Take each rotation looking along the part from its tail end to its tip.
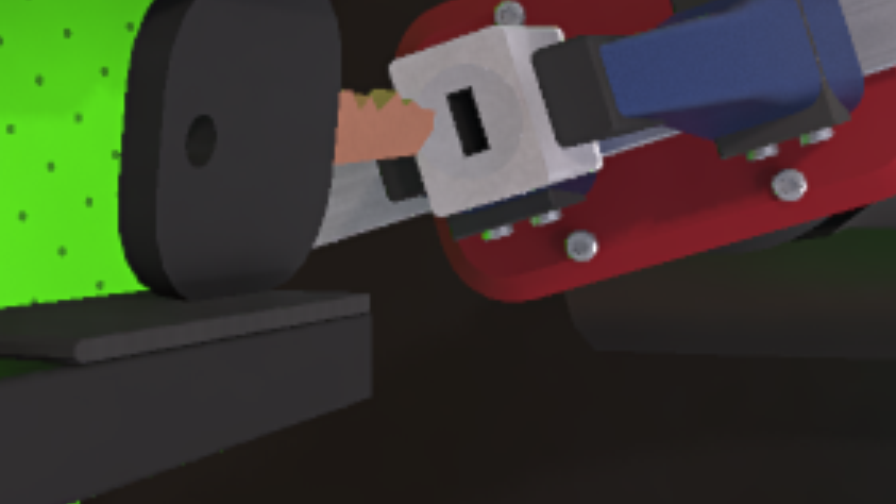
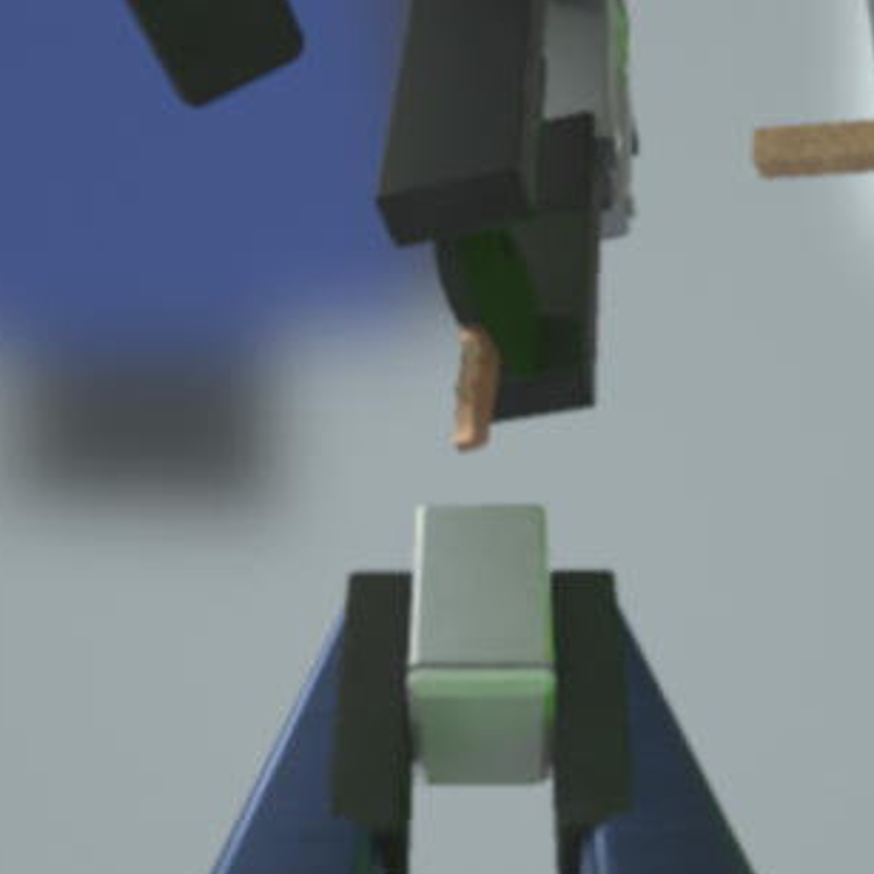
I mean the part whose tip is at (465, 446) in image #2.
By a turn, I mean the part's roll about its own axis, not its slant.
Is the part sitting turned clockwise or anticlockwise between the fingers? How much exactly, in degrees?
Clockwise, 8.2 degrees
